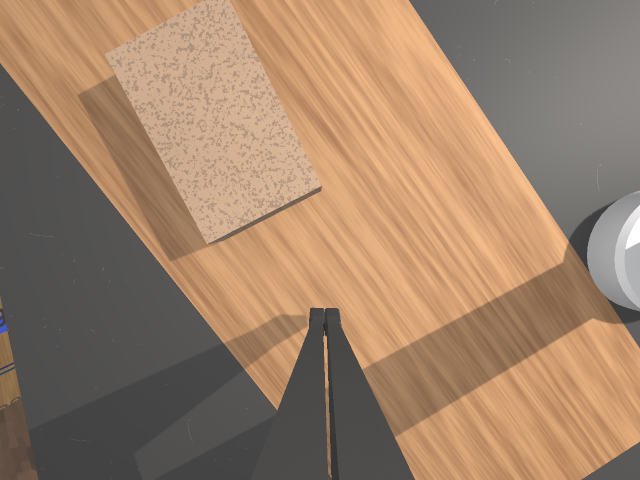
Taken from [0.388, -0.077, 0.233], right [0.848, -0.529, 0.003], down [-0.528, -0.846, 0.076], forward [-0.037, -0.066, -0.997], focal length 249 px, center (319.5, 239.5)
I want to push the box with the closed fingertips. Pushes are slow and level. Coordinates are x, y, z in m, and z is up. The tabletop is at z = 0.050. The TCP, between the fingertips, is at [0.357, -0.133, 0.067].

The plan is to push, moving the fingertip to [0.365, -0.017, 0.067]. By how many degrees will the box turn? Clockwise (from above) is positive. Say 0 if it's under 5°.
0

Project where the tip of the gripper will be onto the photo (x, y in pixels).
[239, 160]

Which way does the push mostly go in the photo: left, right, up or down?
up

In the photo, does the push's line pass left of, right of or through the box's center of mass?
Through it

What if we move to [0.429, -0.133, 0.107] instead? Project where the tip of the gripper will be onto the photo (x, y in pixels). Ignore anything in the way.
[444, 271]
